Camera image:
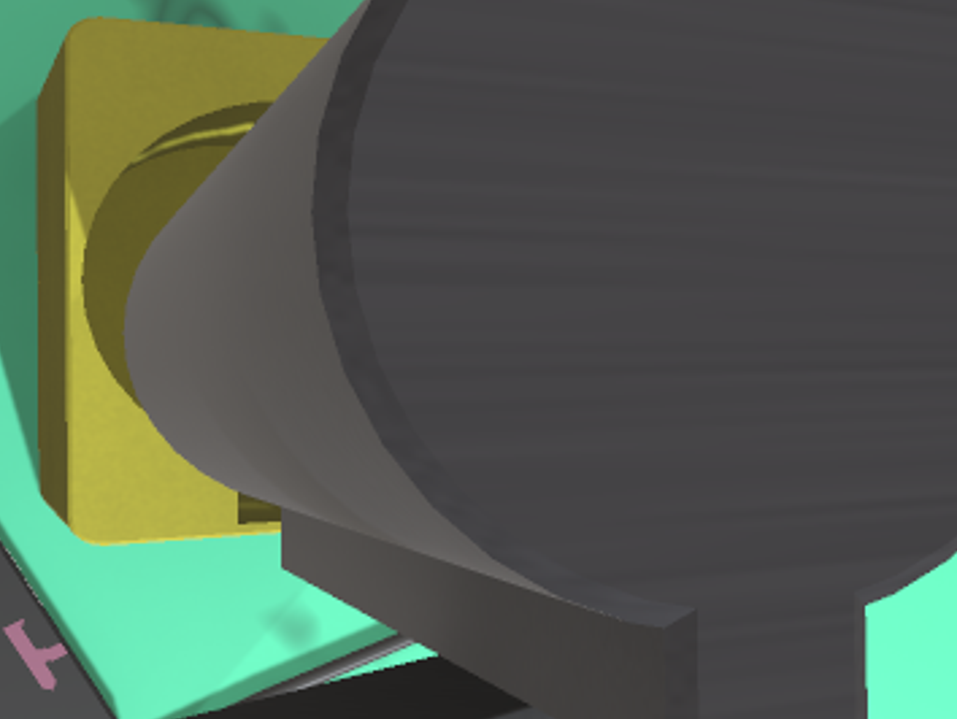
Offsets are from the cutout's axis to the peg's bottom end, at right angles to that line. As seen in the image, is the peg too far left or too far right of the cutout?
Too far right
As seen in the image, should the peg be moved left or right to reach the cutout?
Left
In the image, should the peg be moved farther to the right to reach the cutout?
No
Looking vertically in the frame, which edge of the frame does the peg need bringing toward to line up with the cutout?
The top edge
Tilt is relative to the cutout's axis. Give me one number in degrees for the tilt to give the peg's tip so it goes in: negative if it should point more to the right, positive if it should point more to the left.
+2°
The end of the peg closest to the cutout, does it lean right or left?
It leans right.
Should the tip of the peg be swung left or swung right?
It should be swung left.
